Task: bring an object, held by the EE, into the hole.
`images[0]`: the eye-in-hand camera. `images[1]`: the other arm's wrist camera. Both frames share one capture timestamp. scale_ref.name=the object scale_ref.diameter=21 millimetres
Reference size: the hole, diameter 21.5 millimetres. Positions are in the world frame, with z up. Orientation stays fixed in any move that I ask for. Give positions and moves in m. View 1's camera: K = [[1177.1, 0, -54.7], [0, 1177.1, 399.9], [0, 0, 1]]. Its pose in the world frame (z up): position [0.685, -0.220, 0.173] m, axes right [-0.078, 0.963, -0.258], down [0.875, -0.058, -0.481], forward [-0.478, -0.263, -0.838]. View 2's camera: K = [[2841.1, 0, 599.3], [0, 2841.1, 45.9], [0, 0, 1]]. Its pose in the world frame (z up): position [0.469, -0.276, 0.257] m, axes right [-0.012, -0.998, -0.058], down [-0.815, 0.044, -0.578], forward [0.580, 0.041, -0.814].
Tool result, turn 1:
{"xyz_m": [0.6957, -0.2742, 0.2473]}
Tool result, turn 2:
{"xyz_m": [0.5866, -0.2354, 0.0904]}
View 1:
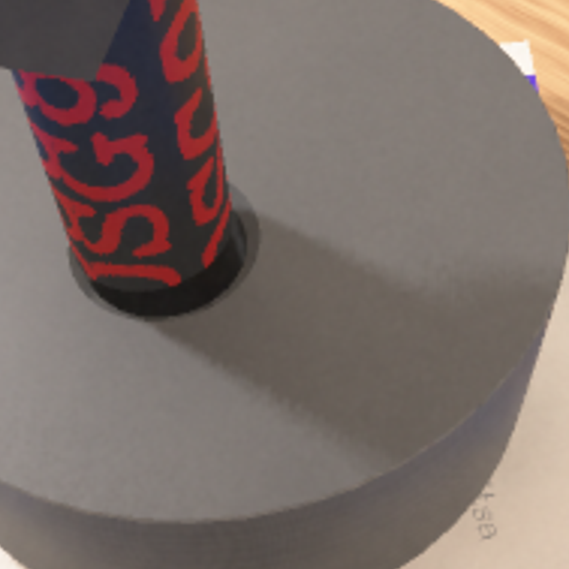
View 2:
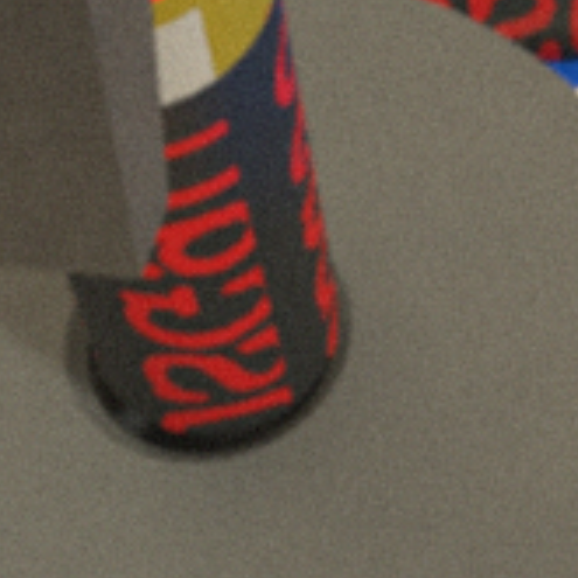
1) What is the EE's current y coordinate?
-0.2354
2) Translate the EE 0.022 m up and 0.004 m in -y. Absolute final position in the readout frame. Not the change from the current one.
[0.5866, -0.2394, 0.1124]
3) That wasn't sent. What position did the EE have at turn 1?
[0.6957, -0.2742, 0.2473]
